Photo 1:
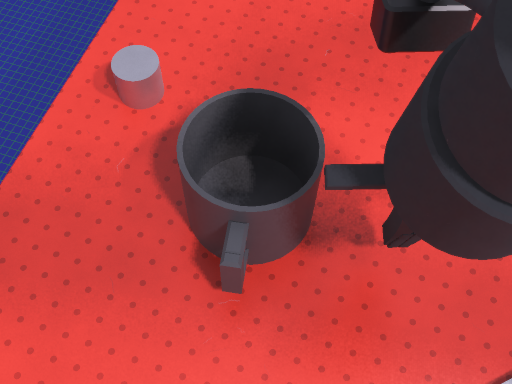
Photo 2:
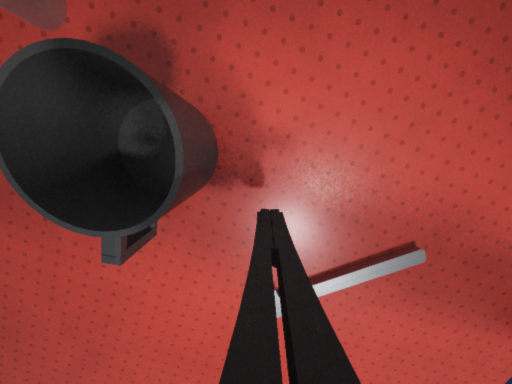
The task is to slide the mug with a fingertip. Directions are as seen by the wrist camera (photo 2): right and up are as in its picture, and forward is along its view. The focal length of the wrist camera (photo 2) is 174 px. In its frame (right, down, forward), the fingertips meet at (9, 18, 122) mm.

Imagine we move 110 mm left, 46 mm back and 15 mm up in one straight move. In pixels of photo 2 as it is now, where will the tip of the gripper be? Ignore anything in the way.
(28, 199)

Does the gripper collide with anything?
Yes.
